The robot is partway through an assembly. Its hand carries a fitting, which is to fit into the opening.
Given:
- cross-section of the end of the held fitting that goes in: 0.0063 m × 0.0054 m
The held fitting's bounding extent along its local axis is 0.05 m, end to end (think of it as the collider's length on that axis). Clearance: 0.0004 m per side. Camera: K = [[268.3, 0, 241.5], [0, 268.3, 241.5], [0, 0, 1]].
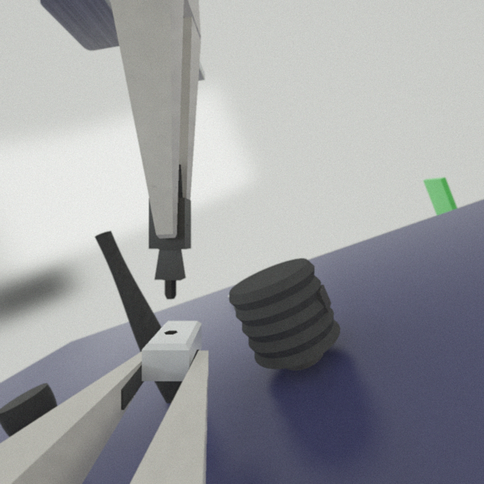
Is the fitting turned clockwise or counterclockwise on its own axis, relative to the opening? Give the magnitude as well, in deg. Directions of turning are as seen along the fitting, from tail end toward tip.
Can't tell exactly from this view: somewhere between 32° clockwise and 4° counterclockwise. I'd look again from closer, or from another side.
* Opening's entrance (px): (171, 332)
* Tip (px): (170, 298)
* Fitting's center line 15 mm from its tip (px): (170, 269)
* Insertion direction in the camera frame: [0.00, 1.00, 0.01]
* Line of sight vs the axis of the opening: 71°
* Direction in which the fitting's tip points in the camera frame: [-0.01, 1.00, 0.02]
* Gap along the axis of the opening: 17.2 mm
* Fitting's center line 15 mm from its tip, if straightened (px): (170, 269)
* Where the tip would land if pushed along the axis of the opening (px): (170, 332)
